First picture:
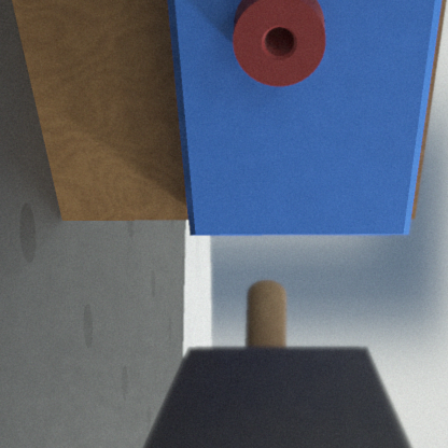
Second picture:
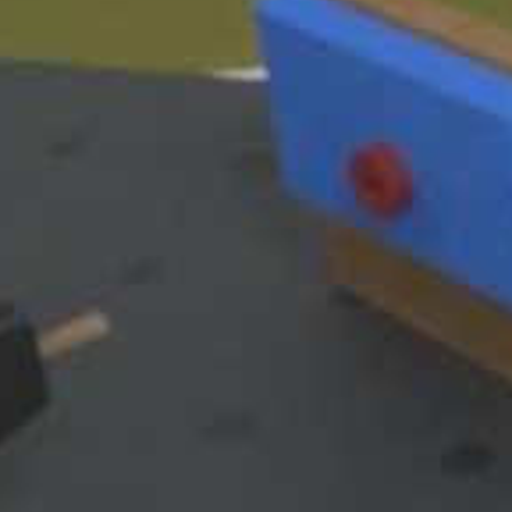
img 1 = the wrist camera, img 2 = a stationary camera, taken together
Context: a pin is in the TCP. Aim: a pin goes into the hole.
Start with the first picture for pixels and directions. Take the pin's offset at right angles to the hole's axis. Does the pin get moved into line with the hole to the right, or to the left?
right
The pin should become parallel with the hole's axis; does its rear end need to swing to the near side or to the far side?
far side
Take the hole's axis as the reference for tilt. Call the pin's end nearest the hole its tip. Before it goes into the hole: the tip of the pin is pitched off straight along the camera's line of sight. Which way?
Away from the lens
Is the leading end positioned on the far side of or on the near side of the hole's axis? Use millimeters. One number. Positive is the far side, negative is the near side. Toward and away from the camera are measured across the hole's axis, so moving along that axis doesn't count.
0
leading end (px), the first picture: [266, 295]
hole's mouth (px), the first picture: [279, 43]
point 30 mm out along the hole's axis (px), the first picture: [281, 146]
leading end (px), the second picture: [101, 323]
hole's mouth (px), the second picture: [370, 186]
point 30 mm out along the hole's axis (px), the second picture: [240, 246]
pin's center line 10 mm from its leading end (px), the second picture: [51, 345]
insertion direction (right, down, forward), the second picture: [0.71, -0.33, 0.63]
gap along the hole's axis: 60 mm
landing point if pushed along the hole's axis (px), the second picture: [372, 195]
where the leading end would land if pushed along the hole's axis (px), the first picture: [267, 46]
